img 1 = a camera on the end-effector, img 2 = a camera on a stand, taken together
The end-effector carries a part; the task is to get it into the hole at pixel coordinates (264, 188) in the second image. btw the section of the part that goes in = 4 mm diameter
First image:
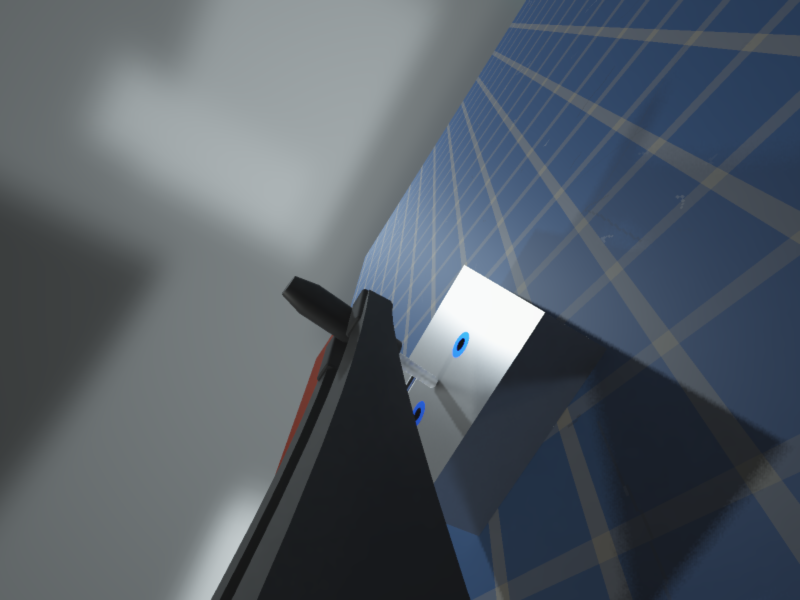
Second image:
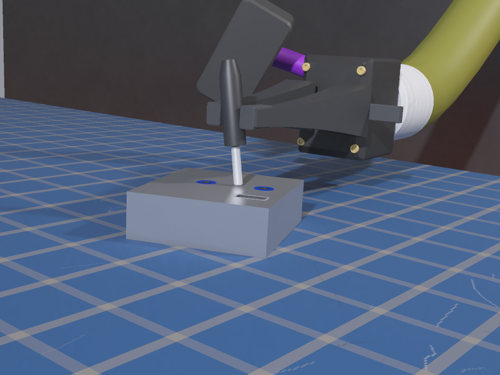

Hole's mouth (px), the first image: (417, 414)
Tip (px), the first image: (434, 383)
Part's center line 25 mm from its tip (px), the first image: (374, 342)
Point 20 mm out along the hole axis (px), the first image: (363, 390)
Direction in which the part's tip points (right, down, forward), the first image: [0.77, 0.56, 0.31]
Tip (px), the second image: (238, 185)
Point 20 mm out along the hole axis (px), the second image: (266, 144)
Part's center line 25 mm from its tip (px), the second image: (234, 129)
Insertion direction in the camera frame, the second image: [-0.05, 0.98, 0.20]
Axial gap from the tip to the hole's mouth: 0.4 mm
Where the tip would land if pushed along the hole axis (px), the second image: (238, 185)
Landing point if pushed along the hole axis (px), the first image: (435, 384)

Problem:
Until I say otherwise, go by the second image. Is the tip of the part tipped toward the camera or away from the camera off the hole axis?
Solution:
Toward

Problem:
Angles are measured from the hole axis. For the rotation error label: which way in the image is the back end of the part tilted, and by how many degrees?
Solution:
Left, 7.3°

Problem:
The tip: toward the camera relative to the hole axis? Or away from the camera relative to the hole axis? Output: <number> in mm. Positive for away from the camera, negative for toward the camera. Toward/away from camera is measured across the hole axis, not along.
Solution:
3.0

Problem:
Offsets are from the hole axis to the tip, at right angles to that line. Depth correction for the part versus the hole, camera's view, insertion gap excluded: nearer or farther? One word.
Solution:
nearer

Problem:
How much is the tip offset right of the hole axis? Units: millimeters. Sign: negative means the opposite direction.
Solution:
-11.6
